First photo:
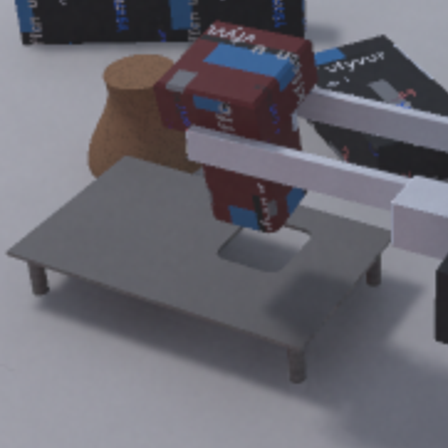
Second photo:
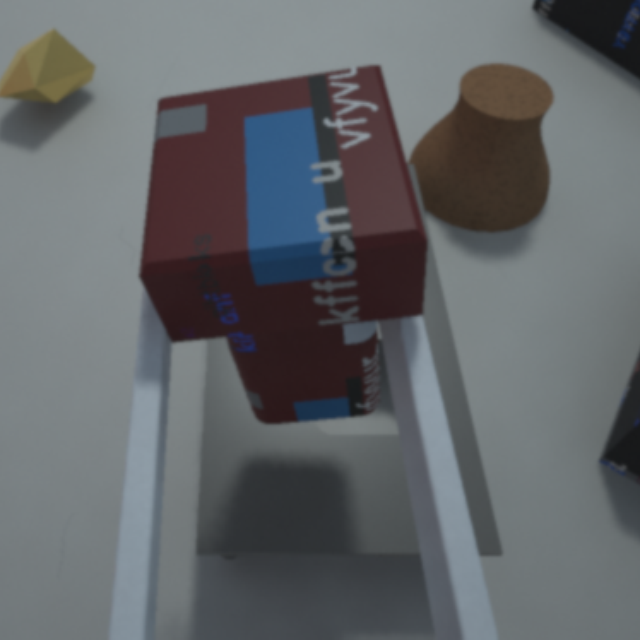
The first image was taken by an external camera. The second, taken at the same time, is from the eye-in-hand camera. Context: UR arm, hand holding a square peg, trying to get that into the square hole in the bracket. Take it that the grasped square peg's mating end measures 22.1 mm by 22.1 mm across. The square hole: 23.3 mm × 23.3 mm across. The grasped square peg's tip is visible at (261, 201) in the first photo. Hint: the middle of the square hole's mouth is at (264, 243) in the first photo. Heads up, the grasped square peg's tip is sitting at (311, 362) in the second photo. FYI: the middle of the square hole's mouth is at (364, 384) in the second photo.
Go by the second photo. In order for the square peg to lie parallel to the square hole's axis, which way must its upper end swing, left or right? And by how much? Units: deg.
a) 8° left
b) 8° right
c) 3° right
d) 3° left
b

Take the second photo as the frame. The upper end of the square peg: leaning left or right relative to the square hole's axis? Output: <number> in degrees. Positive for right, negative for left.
-8

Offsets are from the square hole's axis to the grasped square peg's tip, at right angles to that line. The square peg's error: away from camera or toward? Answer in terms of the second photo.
Toward the camera.

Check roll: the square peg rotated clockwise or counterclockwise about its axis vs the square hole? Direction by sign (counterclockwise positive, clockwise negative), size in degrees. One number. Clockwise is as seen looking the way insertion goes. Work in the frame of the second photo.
2

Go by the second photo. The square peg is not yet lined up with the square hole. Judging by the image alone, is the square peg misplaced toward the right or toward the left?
Toward the left

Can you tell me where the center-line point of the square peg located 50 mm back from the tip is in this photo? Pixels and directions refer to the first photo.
(234, 64)

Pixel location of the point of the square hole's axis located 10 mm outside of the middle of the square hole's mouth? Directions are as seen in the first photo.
(262, 217)

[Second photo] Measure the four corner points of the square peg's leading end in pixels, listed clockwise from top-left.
(249, 317), (364, 304), (382, 414), (252, 426)

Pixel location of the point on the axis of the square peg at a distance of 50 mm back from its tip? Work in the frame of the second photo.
(273, 162)

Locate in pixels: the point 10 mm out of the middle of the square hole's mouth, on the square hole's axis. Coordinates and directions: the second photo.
(369, 362)

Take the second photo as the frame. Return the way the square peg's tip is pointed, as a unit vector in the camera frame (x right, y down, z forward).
[0.17, 0.64, 0.75]

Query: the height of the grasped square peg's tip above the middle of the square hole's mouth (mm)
28.5 mm

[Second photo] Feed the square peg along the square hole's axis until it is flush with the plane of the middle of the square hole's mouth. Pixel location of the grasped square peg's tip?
(304, 427)

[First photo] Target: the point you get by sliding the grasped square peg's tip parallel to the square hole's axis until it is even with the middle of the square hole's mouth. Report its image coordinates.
(268, 278)

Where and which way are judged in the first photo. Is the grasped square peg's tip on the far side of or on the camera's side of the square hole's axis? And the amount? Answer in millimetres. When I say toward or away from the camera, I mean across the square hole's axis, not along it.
Camera's side, 17.1 mm

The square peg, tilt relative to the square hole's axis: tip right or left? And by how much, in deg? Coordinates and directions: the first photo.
Right, 5°

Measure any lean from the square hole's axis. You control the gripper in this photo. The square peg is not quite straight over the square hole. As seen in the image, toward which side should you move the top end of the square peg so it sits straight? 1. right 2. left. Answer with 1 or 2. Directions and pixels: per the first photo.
1
